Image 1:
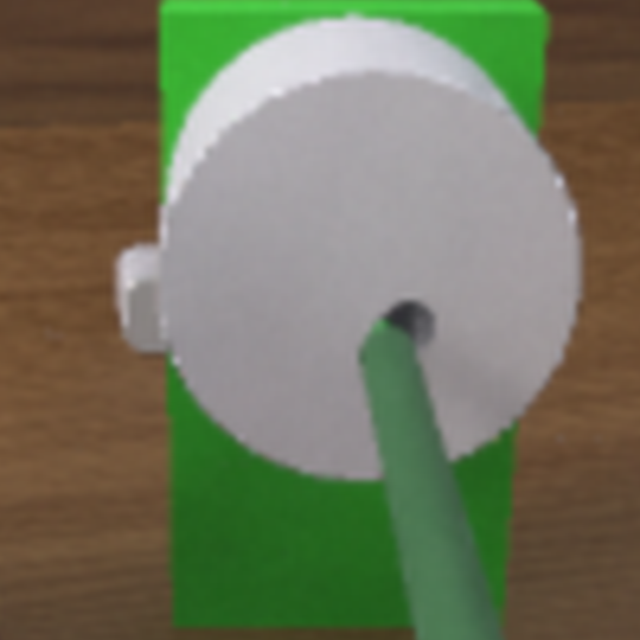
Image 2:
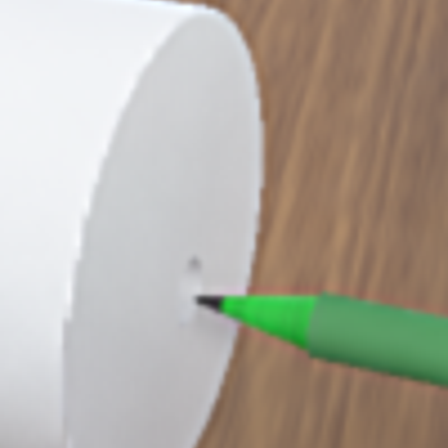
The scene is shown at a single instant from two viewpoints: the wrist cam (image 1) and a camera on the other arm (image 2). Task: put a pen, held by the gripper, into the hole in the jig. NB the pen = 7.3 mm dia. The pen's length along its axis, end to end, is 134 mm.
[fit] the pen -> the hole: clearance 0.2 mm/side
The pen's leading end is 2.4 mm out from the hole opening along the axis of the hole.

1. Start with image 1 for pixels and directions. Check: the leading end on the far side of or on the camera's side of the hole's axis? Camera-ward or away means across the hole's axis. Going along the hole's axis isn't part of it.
Camera's side
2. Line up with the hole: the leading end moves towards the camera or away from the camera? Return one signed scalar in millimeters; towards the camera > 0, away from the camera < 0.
-3.1
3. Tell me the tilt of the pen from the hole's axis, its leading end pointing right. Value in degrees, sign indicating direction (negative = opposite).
0
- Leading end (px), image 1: [378, 320]
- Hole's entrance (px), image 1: [408, 328]
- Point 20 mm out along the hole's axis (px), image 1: [423, 378]
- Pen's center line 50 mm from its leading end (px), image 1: [415, 464]
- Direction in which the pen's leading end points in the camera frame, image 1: [-0.01, -0.42, 0.91]
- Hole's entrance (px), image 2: [189, 292]
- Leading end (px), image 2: [195, 298]
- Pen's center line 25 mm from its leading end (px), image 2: [414, 345]
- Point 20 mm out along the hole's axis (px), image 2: [360, 328]
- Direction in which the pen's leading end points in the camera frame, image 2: [-0.87, -0.15, 0.46]
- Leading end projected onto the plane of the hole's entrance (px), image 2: [175, 294]
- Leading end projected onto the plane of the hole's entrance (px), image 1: [377, 314]
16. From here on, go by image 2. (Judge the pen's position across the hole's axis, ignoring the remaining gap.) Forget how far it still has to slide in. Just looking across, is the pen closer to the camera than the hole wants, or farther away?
closer
